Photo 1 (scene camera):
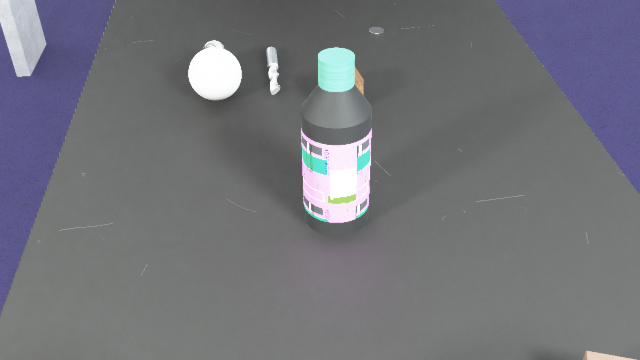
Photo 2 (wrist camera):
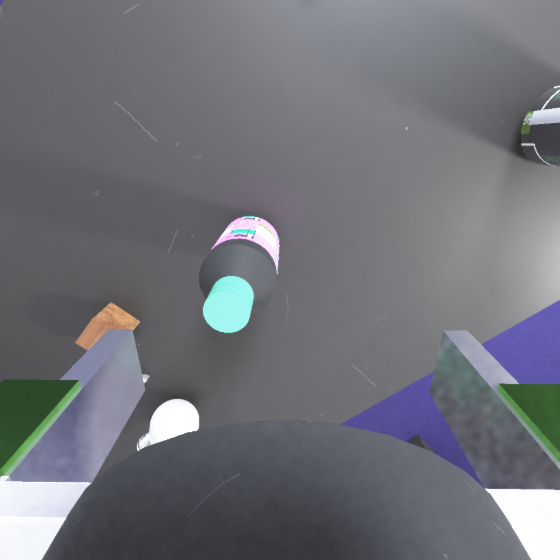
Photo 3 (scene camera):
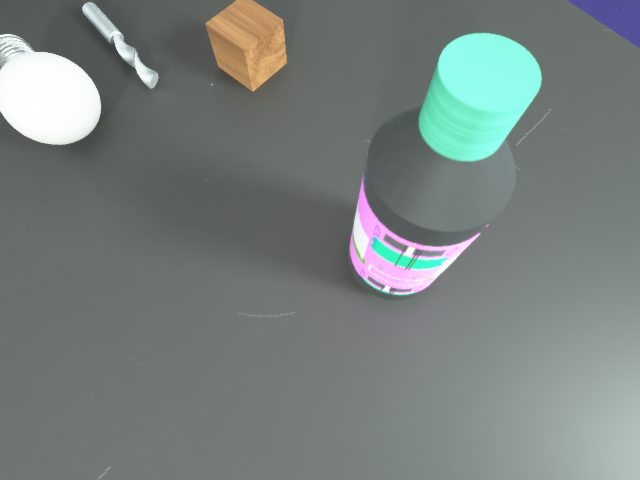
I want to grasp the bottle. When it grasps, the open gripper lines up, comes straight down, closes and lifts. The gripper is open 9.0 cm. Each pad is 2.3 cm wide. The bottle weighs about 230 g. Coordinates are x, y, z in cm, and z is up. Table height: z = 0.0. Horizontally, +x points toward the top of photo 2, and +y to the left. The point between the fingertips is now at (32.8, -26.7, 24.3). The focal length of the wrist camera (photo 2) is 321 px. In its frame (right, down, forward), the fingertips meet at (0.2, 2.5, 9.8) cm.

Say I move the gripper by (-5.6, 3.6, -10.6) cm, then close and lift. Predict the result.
It slips out as the fingers close.

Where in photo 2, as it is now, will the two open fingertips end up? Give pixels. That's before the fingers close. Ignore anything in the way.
(166, 330) and (298, 331)

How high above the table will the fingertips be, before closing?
13.7 cm
